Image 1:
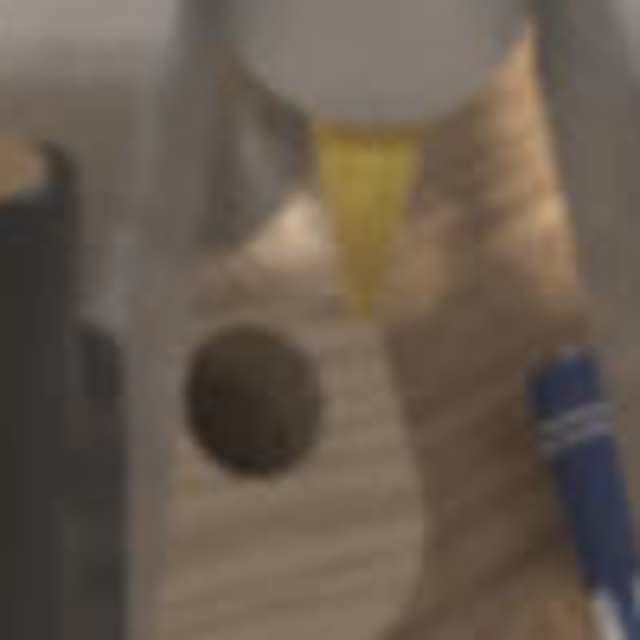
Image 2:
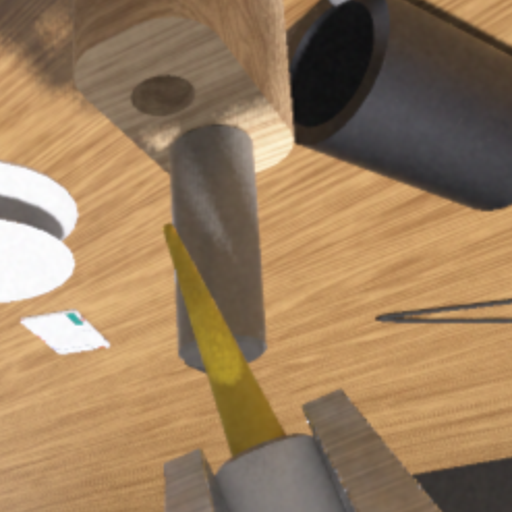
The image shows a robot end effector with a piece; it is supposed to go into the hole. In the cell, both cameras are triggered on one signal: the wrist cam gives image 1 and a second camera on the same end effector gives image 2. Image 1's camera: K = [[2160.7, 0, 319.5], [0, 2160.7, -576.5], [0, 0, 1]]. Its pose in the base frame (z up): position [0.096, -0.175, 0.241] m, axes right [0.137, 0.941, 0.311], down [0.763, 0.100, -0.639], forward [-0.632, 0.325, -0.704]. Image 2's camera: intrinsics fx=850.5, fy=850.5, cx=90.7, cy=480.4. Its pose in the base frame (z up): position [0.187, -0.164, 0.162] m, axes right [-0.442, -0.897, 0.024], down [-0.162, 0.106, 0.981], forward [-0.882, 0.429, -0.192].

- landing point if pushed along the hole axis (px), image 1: (249, 432)
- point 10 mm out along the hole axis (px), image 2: (164, 140)
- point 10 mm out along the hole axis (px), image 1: (287, 361)
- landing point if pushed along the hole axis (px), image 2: (161, 88)
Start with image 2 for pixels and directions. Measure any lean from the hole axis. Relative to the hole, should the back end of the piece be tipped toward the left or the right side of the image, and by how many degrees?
Toward the left side, 18.1 degrees
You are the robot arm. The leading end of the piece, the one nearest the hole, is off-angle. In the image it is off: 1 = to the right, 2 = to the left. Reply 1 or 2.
2
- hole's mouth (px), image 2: (162, 96)
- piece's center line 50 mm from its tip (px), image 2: (265, 460)
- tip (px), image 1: (363, 309)
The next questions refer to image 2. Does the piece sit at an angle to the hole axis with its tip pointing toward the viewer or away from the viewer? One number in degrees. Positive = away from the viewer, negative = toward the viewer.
+2.0
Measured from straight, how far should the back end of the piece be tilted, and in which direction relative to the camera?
2.0°, away from the camera
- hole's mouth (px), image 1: (253, 399)
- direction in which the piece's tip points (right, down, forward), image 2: [-0.33, -0.91, 0.25]
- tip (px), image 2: (167, 226)
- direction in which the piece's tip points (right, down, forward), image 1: [0.00, 0.69, 0.72]
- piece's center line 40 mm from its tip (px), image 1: (372, 55)
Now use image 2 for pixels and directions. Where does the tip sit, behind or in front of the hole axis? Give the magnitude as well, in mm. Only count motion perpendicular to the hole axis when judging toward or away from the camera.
in front, 3 mm
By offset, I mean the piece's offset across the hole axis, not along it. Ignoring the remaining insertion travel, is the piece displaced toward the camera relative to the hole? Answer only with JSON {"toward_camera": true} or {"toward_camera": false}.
{"toward_camera": true}
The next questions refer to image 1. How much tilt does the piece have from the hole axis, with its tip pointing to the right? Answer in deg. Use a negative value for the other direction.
+18.1
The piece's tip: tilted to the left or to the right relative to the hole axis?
right
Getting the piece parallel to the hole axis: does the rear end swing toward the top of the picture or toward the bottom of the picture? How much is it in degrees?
down, 1.7 degrees
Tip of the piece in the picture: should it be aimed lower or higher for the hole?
higher
